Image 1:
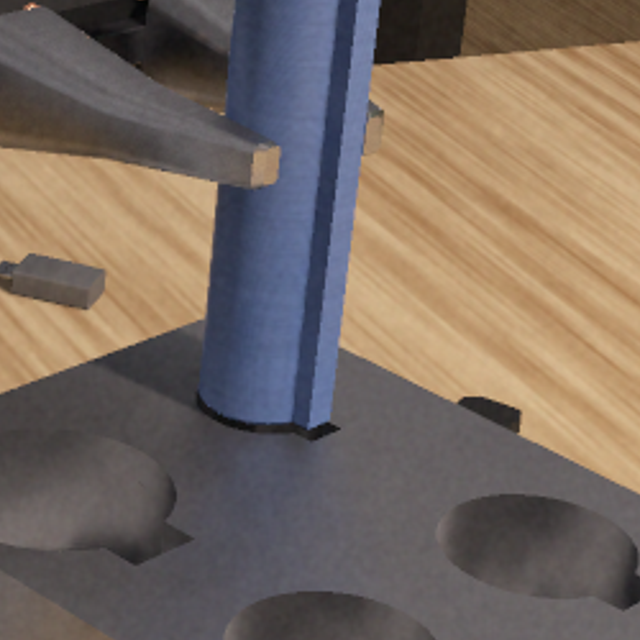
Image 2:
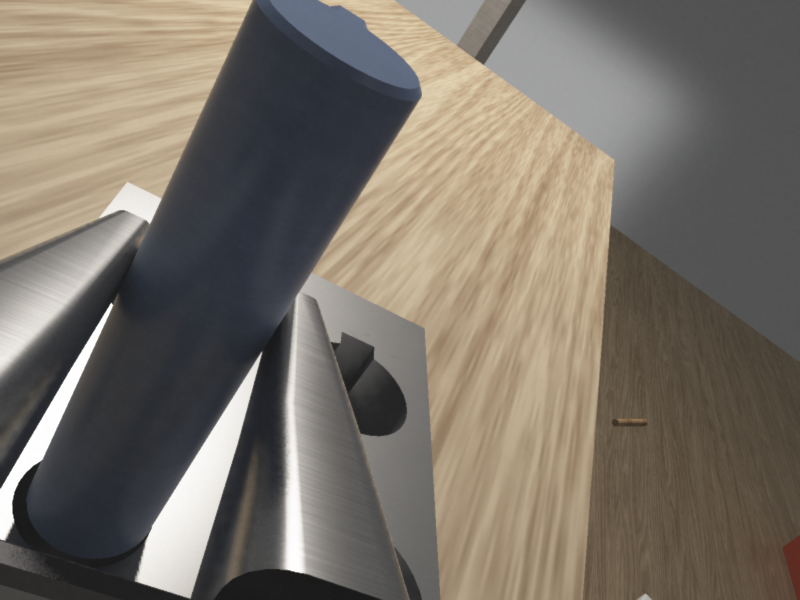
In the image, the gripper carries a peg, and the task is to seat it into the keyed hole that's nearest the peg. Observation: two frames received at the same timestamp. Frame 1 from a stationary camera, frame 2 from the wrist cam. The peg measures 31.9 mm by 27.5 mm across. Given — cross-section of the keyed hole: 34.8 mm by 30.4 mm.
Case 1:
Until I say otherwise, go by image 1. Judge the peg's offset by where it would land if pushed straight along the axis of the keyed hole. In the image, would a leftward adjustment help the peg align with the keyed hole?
No

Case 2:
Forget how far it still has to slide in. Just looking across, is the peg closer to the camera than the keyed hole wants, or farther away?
closer

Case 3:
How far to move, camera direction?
0.6 mm away from the camera.

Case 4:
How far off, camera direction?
0.6 mm too close to the camera.
